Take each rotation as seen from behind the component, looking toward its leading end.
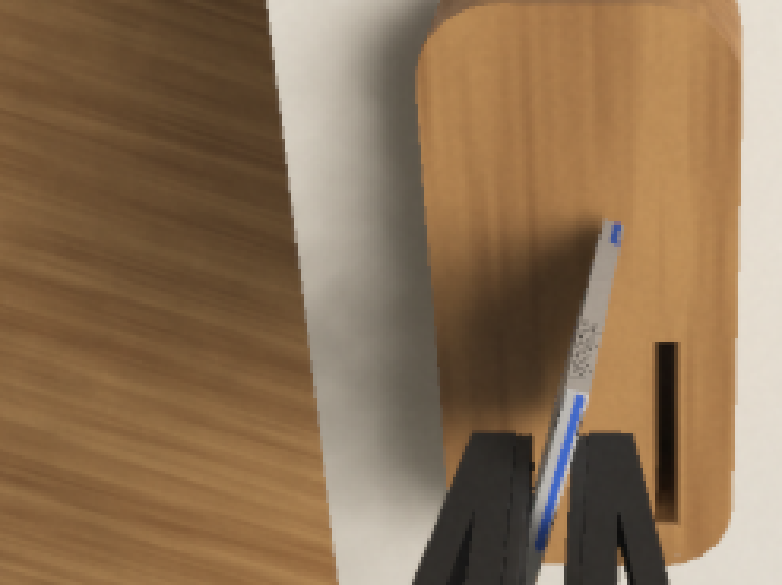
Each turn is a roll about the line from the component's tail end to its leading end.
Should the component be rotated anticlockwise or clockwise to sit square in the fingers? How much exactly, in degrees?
Anticlockwise, 14.3 degrees
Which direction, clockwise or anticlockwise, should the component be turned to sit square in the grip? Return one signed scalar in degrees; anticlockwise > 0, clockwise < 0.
14.3
